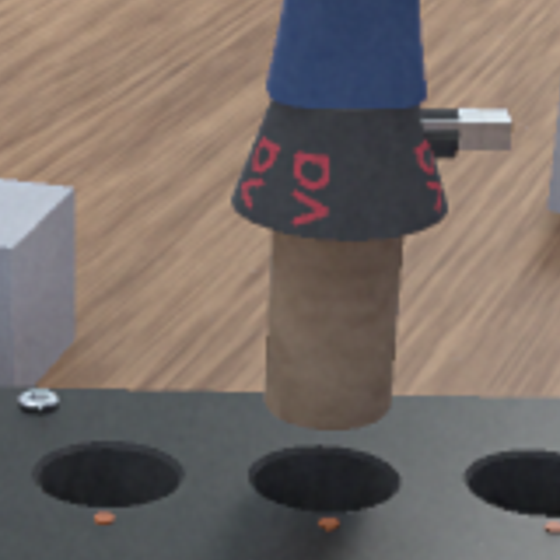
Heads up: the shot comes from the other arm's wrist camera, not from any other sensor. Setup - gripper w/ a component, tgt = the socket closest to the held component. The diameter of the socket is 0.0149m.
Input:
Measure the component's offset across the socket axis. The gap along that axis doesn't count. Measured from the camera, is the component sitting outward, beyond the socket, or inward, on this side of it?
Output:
Outward

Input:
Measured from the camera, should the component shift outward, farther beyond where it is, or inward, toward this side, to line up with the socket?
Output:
Inward

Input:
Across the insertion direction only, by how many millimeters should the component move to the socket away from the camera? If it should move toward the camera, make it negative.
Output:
-3 mm
